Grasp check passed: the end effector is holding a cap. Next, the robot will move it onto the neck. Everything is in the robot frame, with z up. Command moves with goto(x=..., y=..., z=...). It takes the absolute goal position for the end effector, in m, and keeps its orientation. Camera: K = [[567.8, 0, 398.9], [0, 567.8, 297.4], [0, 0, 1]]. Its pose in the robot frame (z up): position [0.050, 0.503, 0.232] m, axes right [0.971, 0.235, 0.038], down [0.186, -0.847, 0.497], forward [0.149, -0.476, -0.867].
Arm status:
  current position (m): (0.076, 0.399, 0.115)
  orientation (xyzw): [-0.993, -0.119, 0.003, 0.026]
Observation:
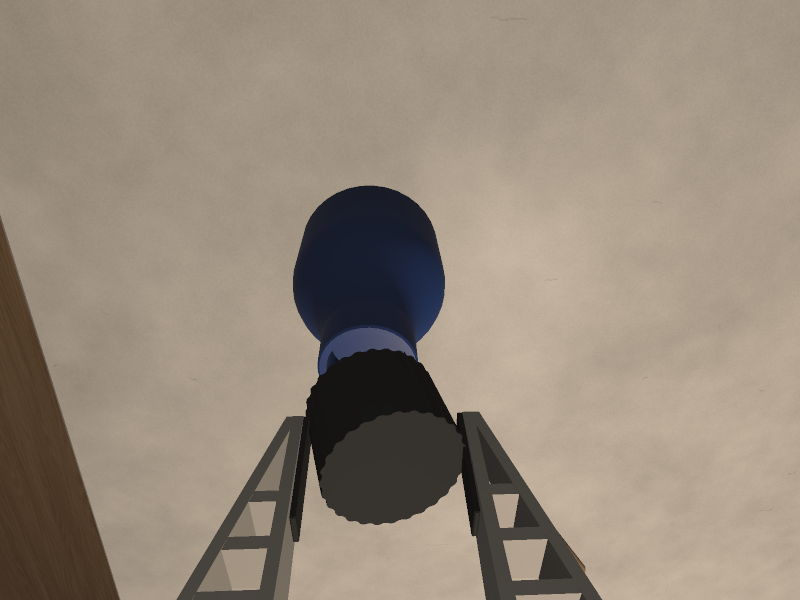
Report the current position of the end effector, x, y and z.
(0.076, 0.399, 0.115)
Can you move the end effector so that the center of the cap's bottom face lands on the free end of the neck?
goto(x=0.075, y=0.398, z=0.097)
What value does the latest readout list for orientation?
[-0.993, -0.119, 0.003, 0.026]
